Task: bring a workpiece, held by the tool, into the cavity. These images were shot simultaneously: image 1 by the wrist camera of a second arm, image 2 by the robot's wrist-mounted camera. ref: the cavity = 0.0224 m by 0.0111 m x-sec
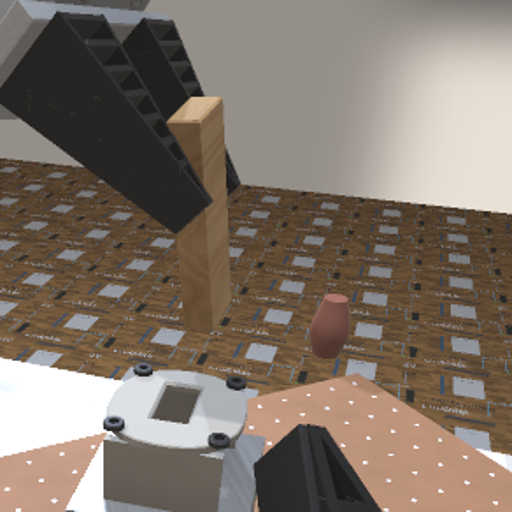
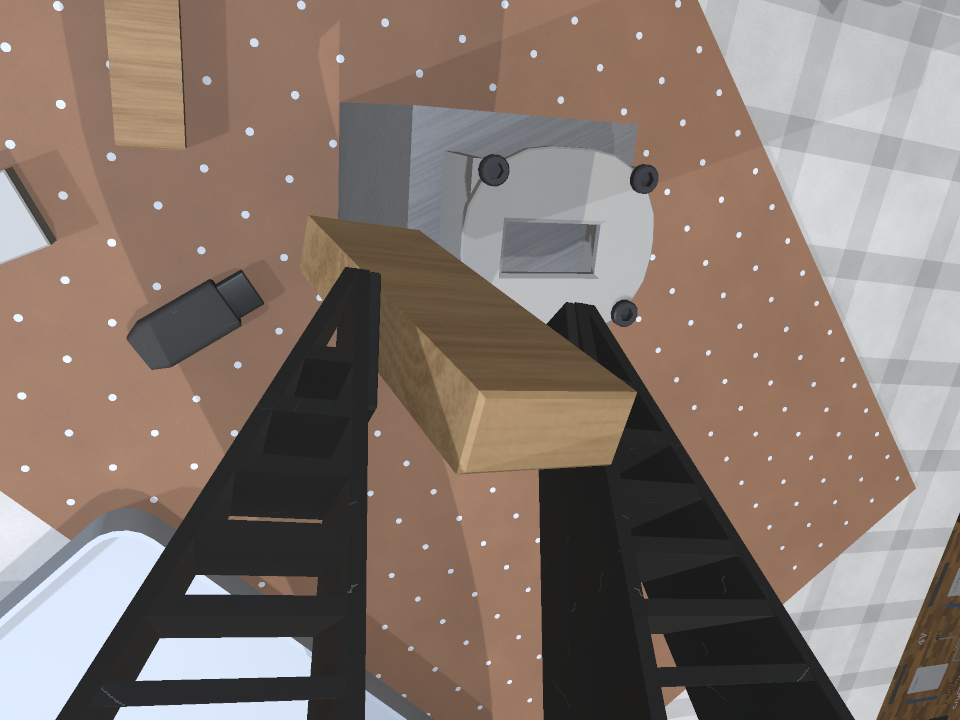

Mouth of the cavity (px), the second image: [553, 249]
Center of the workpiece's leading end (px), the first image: [208, 315]
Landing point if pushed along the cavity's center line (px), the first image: [206, 343]

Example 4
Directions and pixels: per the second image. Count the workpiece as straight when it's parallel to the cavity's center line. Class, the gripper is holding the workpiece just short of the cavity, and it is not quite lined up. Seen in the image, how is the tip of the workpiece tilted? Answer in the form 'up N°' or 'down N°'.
up 8°
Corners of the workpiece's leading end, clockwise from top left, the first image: [205, 300], [229, 302], [212, 332], [187, 330]
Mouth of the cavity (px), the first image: [176, 401]

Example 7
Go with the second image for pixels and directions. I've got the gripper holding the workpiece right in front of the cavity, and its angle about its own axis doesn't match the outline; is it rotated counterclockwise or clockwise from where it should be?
It's rotated 8° clockwise from where it should be.

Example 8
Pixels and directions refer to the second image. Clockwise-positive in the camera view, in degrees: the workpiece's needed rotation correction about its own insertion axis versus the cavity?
-8°
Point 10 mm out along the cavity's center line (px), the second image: [573, 258]
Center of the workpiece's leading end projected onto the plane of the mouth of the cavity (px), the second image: [351, 238]
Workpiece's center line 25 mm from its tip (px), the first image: [204, 247]

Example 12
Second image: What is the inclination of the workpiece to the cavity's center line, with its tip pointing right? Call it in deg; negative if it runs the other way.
-8

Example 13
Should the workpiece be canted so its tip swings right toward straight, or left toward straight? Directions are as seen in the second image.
Right
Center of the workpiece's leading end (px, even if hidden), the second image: [359, 248]
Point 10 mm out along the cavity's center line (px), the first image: [179, 372]
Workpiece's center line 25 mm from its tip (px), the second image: [411, 297]
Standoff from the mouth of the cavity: 10 mm

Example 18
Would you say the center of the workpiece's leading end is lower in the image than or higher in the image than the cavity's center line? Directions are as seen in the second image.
Higher

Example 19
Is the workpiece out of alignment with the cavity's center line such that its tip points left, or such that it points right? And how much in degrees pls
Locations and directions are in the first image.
8° right
